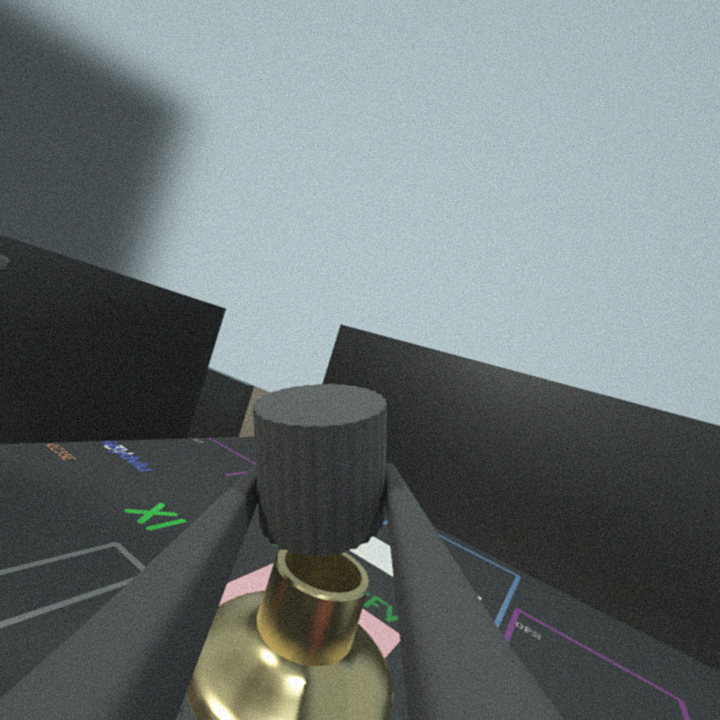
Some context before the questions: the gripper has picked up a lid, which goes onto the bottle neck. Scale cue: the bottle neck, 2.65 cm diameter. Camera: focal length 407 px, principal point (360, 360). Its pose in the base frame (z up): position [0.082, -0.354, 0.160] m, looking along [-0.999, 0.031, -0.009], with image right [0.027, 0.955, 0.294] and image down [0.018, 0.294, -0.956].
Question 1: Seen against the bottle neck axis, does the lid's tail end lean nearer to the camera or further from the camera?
Nearer

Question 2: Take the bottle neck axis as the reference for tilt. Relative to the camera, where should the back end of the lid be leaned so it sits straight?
Away from the camera

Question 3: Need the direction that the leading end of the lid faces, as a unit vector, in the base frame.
[-0.20, 0.29, -0.94]

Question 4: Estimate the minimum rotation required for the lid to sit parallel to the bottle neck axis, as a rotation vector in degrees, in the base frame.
[-17, -12, 0]

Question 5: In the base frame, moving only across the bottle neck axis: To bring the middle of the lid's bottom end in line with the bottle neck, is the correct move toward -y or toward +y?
+y

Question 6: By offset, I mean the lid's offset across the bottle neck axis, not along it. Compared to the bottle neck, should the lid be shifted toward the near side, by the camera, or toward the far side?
Toward the far side, 1.3 mm.

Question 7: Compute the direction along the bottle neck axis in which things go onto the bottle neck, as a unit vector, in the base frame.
[0.00, 0.00, -1.00]

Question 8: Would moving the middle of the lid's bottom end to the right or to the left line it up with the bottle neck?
Right

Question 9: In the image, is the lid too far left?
Yes

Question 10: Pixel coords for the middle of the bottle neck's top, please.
(323, 566)

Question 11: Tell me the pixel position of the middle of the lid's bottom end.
(323, 514)

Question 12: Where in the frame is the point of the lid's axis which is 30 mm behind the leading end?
(320, 407)

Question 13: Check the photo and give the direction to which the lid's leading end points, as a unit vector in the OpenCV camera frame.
[0.00, 0.98, 0.21]

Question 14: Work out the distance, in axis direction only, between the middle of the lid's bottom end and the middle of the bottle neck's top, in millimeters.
14.1 mm

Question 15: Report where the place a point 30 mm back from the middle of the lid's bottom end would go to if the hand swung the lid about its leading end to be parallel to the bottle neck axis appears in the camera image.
(356, 406)

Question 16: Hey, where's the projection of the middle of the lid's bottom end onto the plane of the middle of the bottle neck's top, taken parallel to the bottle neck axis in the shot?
(307, 564)
